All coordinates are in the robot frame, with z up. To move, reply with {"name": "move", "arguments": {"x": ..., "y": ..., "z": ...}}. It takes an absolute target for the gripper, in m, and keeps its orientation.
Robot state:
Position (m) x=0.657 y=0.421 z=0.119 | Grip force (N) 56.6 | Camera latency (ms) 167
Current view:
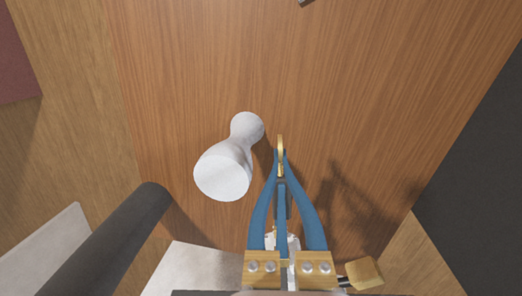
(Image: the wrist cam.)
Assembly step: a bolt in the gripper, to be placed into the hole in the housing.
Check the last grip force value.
56.6 N

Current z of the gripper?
0.119 m
